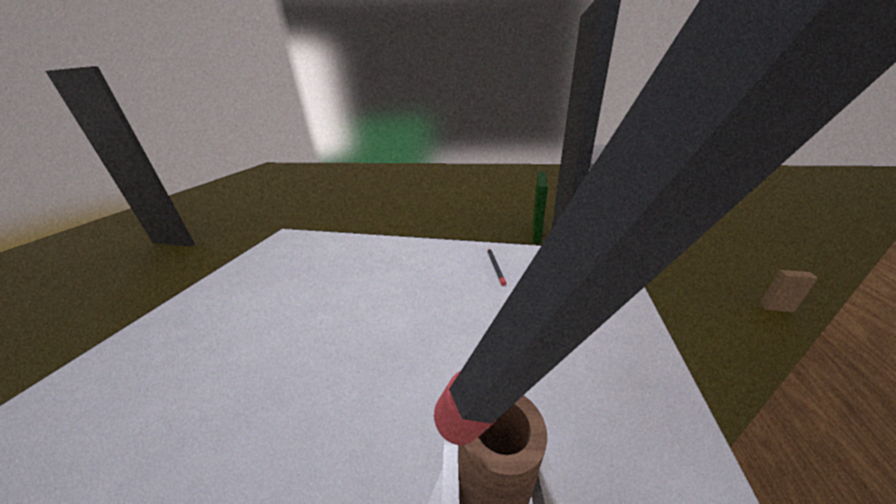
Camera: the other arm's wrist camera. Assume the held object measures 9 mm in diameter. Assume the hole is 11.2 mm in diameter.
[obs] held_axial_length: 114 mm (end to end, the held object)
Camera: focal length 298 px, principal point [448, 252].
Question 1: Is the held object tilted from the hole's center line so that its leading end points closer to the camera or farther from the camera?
farther
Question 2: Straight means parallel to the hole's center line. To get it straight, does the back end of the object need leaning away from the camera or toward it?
Away from the camera
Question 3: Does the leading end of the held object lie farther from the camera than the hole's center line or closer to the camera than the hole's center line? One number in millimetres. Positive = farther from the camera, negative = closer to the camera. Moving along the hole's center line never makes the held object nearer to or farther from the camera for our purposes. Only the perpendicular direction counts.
-4.7
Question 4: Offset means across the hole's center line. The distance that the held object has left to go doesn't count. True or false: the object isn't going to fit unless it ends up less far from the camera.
False
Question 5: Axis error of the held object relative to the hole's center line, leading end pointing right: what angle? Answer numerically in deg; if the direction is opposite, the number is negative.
-17
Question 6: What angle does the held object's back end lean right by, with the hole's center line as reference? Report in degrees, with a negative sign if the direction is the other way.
17
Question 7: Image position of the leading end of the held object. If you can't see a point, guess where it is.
[456, 417]
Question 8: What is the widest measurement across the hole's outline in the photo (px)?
60 px
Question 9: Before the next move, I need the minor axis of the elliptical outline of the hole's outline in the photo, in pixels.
51 px
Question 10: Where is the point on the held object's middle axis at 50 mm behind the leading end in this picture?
[658, 175]
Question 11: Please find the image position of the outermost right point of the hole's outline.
[530, 430]
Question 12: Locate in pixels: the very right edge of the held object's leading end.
[475, 423]
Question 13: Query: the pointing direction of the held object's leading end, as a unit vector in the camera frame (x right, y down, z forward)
[-0.25, 0.70, 0.67]
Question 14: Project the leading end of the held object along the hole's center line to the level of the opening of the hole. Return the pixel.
[456, 440]
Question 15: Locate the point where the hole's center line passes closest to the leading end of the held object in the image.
[505, 402]
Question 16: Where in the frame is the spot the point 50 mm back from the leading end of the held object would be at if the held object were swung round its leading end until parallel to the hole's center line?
[465, 110]
